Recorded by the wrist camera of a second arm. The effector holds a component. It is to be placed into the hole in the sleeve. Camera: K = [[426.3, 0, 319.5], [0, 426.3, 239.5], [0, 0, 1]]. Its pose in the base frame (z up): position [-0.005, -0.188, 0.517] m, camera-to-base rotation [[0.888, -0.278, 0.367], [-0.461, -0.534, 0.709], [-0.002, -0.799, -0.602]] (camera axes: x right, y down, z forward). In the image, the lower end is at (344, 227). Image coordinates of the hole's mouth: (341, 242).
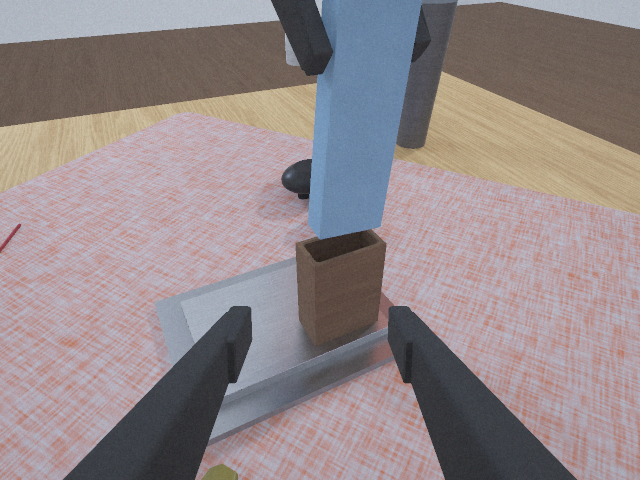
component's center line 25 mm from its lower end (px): (350, 178)
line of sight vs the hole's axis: 53 degrees
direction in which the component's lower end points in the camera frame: [-0.07, 0.82, 0.57]
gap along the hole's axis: 11 mm
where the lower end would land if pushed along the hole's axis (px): (343, 246)
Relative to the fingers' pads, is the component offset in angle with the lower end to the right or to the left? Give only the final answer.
left
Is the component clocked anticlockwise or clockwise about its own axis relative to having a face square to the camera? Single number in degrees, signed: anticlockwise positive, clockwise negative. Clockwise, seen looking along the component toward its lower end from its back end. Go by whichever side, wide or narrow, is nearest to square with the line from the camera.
31
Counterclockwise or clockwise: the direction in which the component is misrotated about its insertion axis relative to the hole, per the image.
clockwise
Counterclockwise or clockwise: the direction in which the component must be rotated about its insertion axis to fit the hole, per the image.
counterclockwise
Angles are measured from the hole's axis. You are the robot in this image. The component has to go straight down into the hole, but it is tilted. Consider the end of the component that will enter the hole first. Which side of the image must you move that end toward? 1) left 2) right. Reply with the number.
2
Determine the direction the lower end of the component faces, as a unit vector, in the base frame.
[-0.08, 0.01, -1.00]
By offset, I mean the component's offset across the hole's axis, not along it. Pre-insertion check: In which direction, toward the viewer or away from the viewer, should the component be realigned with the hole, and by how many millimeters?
Away from the viewer, 3 mm
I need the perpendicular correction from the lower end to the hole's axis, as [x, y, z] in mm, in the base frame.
[0.2, 2.8, 0.0]
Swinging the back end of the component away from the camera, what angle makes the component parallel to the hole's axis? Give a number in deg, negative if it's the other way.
-2
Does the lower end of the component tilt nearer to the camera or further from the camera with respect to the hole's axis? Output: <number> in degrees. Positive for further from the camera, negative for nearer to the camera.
-2
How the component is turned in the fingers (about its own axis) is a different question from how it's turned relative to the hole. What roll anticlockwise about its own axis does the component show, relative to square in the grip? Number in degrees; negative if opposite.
0
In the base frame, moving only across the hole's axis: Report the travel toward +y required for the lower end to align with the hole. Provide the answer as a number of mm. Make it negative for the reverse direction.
3
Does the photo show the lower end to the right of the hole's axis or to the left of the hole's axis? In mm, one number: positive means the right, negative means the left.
1
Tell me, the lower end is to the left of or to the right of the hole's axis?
right
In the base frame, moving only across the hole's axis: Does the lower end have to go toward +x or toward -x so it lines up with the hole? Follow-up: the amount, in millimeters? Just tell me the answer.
0 mm
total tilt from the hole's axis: 5 degrees
